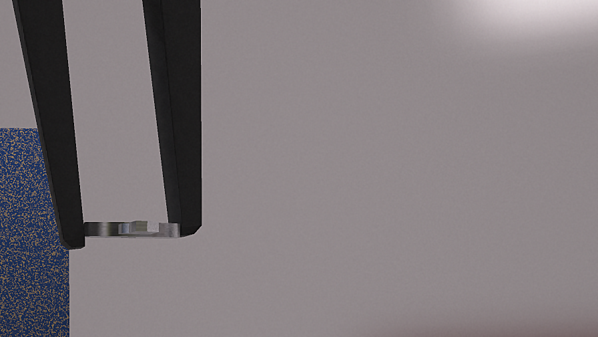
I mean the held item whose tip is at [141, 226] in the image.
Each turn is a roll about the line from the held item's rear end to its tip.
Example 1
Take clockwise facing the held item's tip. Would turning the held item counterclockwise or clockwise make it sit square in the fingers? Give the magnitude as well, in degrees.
7° counterclockwise

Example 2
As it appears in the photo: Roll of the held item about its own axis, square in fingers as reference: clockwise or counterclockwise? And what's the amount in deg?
7° clockwise

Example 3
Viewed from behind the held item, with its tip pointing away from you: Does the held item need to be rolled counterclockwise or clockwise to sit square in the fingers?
clockwise
